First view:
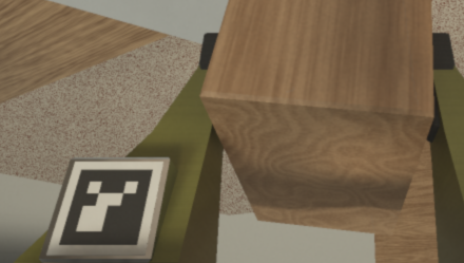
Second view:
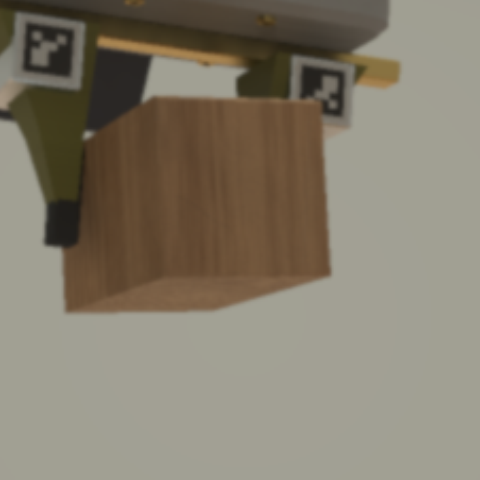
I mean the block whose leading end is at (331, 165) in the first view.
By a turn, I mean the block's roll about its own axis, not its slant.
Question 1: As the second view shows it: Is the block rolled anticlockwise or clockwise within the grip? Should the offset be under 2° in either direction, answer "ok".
Anticlockwise
